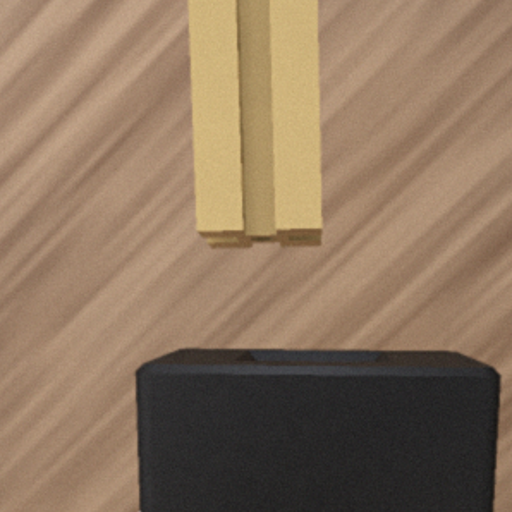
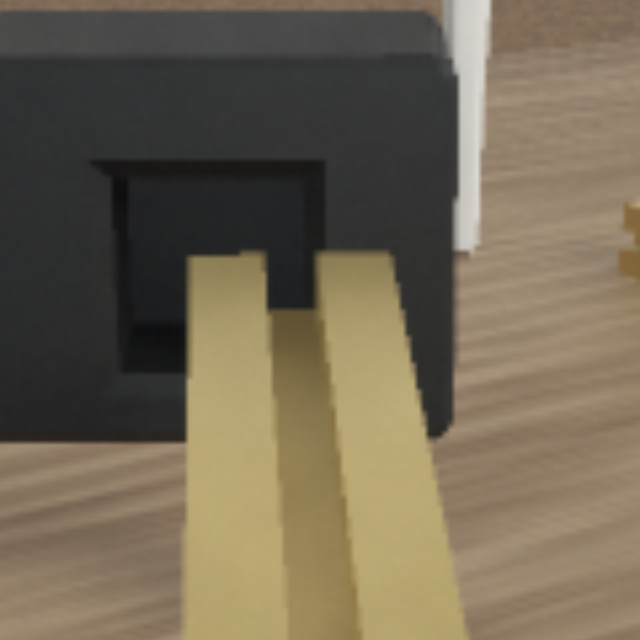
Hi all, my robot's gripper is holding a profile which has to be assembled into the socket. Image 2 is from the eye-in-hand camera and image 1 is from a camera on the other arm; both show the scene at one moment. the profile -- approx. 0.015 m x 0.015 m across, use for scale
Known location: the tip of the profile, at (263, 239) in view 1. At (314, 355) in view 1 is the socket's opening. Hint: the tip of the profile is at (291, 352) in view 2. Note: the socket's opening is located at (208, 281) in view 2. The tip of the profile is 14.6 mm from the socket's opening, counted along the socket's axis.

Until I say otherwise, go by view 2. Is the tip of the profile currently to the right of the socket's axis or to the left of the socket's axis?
Right
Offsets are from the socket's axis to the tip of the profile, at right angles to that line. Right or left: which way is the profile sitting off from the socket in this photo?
right
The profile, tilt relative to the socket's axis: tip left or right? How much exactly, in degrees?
Left, 2°
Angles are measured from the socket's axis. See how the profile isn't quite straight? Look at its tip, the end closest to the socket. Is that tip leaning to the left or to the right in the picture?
Left
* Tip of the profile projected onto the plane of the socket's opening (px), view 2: (292, 310)
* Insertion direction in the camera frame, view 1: [-0.01, 0.98, 0.21]
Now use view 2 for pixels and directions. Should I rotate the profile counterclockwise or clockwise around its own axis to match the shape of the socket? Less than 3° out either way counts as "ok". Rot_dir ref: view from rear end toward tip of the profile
ok
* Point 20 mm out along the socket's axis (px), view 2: (199, 337)
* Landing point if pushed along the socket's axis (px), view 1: (263, 353)
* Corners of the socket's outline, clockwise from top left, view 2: (109, 183), (302, 182), (304, 376), (118, 377)
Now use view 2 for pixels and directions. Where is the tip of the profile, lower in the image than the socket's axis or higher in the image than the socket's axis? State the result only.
Lower
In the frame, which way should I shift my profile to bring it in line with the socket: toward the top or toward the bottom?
top
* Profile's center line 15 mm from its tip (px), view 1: (259, 117)
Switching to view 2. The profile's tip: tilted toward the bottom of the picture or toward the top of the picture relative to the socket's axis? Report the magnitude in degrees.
Up, 5°
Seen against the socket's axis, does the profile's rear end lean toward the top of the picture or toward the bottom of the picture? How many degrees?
Down, 5°
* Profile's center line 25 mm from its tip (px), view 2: (301, 467)
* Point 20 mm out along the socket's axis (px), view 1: (316, 193)
